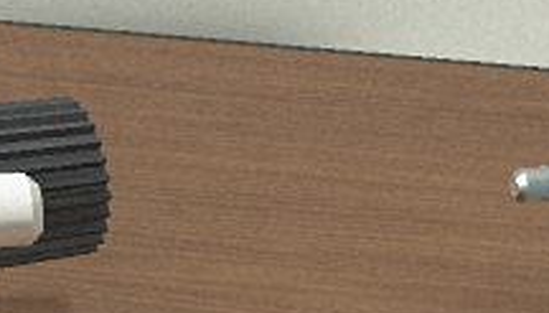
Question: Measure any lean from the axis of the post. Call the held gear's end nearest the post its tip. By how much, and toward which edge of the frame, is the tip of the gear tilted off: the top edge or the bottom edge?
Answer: 4° toward the top edge
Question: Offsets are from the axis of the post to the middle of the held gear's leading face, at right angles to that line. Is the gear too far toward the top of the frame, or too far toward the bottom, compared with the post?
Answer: Too far toward the top
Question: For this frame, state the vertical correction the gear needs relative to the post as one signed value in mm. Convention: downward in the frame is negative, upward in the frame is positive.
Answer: -8.1 mm
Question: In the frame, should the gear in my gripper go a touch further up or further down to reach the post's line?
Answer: down
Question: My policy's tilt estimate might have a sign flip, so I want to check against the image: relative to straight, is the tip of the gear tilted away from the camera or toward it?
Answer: The tip is tilted away from the camera.
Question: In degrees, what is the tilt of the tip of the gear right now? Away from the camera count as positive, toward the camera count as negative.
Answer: +12°
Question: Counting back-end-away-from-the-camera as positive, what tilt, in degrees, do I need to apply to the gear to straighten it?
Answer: 12 degrees
